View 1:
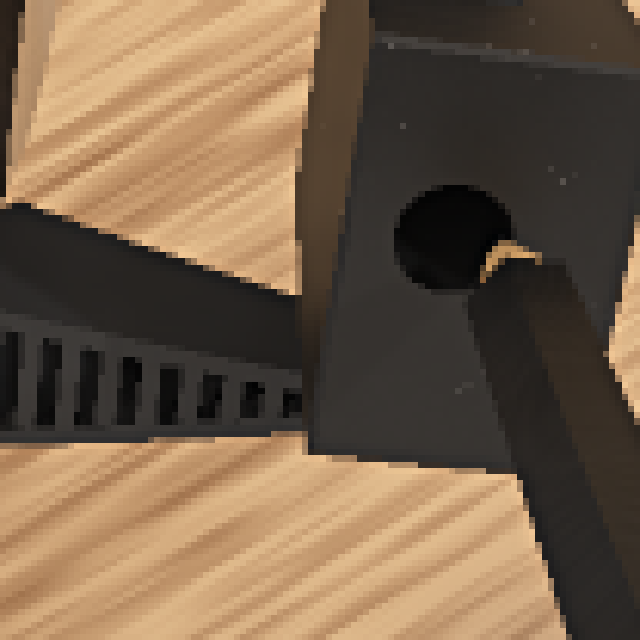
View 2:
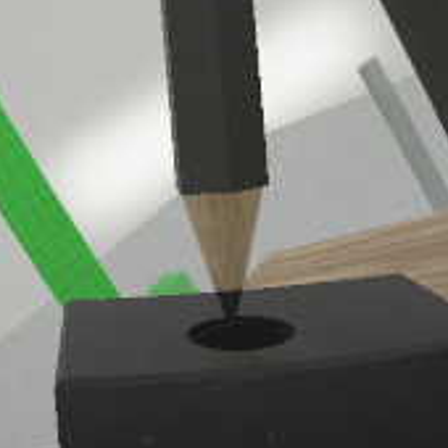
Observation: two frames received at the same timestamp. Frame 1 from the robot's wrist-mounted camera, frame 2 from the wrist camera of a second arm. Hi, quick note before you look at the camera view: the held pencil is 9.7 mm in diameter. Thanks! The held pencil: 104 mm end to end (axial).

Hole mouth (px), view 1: (453, 239)
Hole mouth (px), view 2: (240, 332)

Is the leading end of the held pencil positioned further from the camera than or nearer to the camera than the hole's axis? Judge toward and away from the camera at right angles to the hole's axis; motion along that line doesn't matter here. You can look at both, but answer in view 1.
Further

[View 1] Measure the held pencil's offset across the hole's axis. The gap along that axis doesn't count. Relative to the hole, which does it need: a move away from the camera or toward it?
toward

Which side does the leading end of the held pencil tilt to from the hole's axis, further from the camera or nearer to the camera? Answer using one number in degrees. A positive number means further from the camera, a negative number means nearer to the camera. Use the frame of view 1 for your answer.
2

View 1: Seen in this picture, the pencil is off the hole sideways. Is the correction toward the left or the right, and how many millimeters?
Toward the left, 3.7 mm

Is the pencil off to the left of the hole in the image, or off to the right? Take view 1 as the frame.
It's off to the right.
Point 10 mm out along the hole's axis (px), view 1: (465, 291)
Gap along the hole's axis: 0.2 mm
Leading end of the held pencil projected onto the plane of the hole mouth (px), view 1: (499, 242)
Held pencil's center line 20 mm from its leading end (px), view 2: (216, 121)
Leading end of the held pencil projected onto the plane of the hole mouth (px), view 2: (231, 320)
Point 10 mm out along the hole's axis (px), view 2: (238, 231)
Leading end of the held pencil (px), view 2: (231, 318)
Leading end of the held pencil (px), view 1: (500, 243)

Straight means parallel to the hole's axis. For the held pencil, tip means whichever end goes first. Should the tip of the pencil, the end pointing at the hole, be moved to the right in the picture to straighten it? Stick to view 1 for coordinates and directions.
Yes
